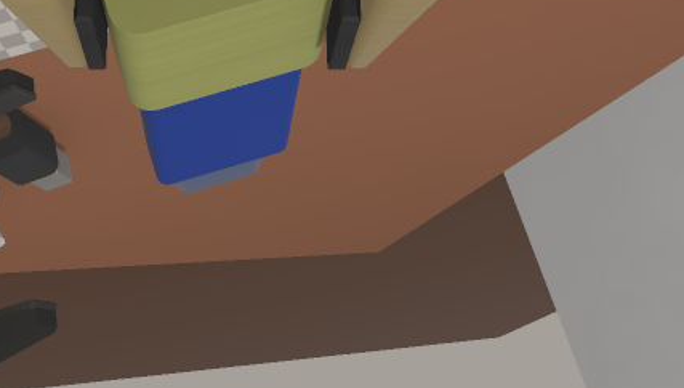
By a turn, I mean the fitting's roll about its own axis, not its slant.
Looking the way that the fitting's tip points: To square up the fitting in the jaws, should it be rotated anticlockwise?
no
